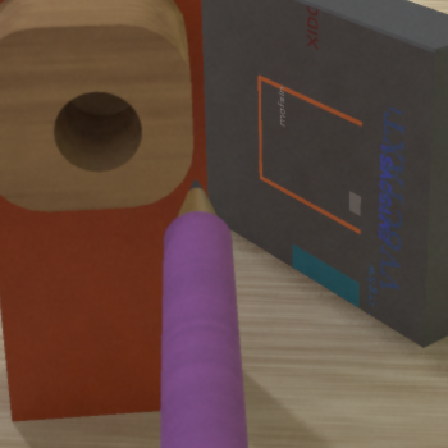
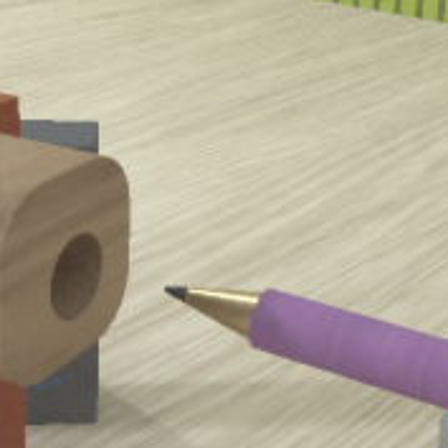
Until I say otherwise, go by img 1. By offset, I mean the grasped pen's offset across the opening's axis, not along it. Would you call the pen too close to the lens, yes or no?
No
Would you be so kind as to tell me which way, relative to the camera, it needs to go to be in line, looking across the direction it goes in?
Toward the camera
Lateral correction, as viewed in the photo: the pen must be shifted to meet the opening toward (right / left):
Left
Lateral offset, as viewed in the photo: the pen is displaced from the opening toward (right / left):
Right
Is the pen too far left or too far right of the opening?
right
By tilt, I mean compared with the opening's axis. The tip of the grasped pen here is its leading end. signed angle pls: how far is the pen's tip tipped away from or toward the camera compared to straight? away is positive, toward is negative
-1.6°
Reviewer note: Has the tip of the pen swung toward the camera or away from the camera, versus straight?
The tip has swung 1.6° toward the camera.
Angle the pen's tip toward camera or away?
away
